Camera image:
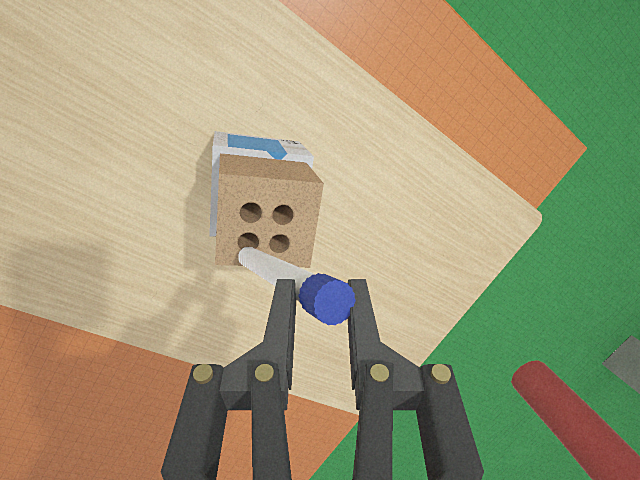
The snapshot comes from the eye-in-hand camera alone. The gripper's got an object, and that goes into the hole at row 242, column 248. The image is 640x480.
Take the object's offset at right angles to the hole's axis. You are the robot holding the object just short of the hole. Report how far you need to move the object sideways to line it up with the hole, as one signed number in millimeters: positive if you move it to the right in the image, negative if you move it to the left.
+1.3 mm
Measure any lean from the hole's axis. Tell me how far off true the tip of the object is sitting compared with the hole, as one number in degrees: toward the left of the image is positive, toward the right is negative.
13°
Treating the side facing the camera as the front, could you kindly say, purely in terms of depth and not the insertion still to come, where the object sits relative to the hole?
Behind it
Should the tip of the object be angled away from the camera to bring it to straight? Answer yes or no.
no
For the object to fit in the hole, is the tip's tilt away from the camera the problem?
Yes
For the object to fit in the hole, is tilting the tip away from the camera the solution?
No
